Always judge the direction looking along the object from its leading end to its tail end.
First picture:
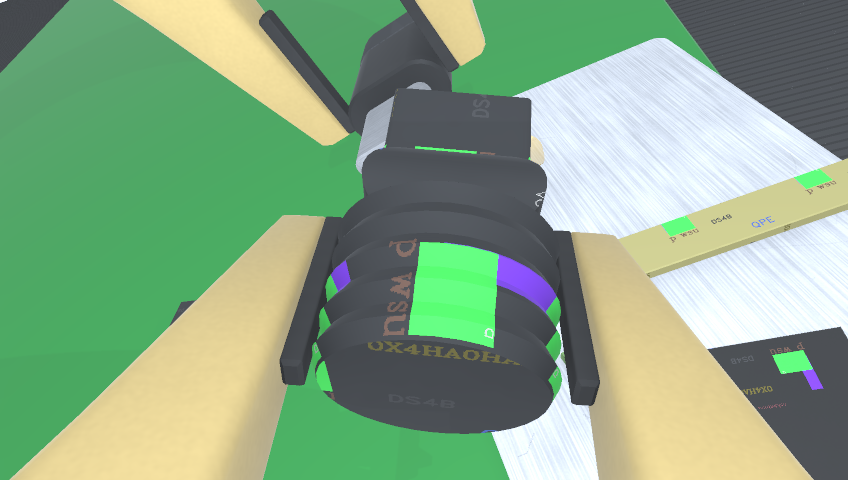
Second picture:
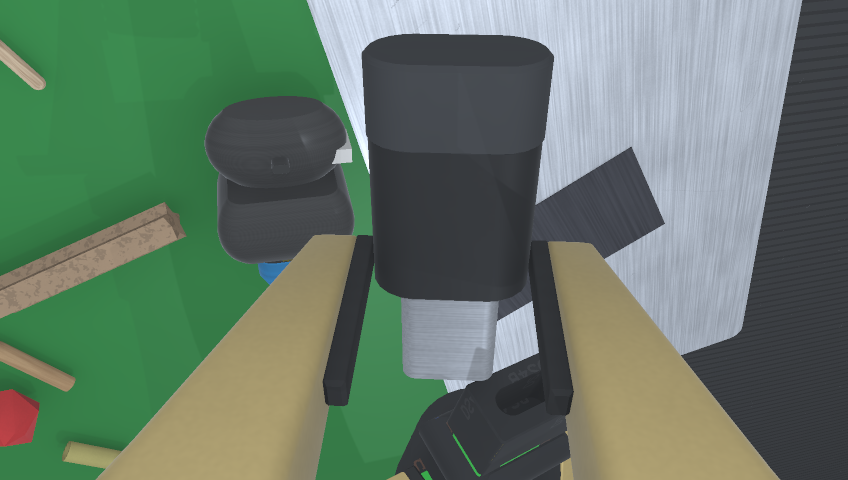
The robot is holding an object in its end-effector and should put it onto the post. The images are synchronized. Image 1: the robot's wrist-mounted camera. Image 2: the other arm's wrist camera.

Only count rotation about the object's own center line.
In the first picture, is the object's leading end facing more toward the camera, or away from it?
away
